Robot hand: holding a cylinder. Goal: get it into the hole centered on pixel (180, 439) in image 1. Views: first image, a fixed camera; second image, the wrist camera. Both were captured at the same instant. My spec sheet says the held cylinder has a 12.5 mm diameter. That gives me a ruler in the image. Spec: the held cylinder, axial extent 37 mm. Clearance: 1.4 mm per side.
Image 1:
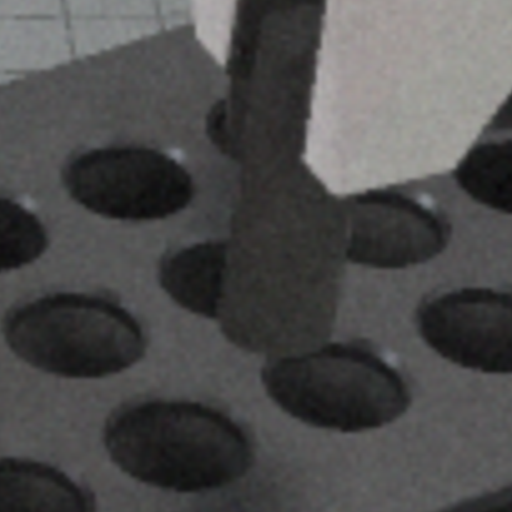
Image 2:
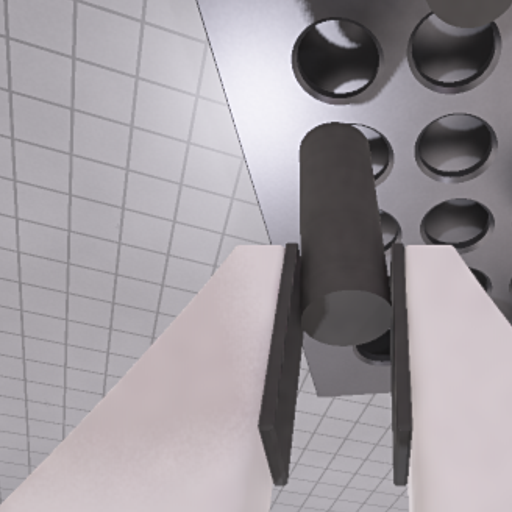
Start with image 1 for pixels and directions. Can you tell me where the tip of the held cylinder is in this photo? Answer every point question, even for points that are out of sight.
(274, 325)

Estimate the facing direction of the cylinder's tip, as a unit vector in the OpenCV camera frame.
[0.00, 0.81, 0.59]

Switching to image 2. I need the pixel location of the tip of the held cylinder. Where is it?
(334, 151)

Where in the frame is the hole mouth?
(337, 63)

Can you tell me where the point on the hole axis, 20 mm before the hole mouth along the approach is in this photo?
(332, 120)

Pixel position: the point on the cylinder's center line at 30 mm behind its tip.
(344, 279)

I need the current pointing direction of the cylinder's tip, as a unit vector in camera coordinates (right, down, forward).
[-0.09, -0.72, 0.68]

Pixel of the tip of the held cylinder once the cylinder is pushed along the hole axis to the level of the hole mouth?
(337, 110)

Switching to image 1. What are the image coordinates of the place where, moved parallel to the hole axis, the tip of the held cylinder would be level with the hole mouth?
(259, 420)

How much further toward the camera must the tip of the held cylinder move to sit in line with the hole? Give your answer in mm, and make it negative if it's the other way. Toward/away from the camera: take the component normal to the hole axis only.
5.1

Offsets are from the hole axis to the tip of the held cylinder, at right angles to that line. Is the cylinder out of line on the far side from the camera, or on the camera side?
On the far side from the camera, 5.1 mm.

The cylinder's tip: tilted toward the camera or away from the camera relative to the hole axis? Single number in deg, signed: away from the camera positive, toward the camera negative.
-6.3

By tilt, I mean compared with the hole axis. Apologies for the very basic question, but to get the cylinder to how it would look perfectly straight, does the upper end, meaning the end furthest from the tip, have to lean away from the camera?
No

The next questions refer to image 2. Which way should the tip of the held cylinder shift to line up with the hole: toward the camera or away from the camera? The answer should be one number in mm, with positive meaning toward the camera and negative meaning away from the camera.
9.7
